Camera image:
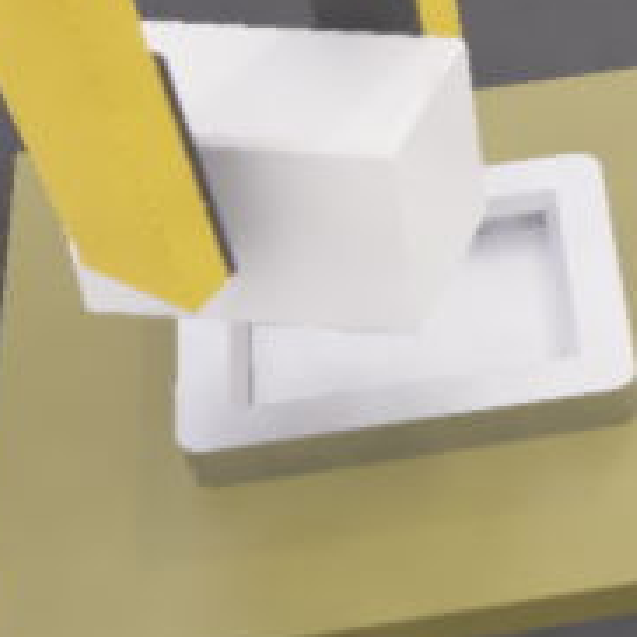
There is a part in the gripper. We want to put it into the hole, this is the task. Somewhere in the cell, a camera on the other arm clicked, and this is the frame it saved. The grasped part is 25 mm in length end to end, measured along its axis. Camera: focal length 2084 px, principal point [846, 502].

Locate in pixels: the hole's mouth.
[400, 293]

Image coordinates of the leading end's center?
[295, 264]

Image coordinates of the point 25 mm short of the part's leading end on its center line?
[259, 82]

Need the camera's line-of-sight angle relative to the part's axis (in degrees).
59.8°

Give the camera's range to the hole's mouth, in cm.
29.2 cm

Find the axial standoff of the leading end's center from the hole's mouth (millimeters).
19.7 mm

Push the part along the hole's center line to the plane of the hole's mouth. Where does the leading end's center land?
[328, 372]

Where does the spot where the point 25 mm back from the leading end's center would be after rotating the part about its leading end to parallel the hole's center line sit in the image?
[247, 108]

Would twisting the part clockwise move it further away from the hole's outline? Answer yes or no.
Yes

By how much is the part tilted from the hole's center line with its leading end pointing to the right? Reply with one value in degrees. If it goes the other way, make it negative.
-4.5

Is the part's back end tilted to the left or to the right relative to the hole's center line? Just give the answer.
right

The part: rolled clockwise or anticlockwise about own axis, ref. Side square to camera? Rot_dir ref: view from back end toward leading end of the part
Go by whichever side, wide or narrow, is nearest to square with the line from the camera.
clockwise

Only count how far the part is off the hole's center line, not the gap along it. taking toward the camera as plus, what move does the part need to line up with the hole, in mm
-11.3 mm

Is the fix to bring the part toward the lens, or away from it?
Away from the lens, 11.3 mm.

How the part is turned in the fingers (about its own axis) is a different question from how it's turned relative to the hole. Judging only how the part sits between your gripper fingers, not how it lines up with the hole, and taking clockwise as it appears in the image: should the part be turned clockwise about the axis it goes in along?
Yes

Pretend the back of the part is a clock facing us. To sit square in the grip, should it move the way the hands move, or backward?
It should move the way the hands move, 21.4°.

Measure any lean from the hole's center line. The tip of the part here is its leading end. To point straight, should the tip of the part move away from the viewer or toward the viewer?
away

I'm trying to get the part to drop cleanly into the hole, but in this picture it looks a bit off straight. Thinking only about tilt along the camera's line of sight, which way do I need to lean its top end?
Toward the camera

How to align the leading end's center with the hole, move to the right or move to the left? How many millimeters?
right, 11.9 mm

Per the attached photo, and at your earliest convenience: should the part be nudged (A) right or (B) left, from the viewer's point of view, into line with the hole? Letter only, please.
A

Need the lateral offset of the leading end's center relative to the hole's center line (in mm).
16.4 mm
